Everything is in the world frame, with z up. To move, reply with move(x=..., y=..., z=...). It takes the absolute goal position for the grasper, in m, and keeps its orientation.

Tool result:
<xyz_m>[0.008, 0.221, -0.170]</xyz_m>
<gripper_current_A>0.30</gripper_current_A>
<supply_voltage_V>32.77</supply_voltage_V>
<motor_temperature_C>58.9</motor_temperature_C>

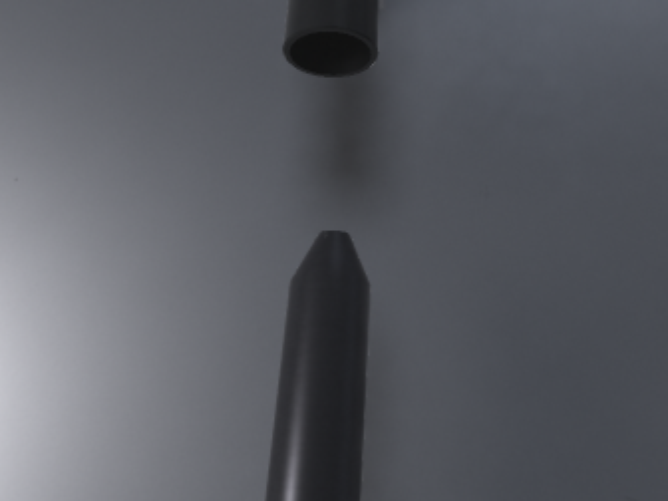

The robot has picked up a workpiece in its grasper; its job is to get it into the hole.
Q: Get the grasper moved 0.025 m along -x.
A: move(x=-0.017, y=0.221, z=-0.170)
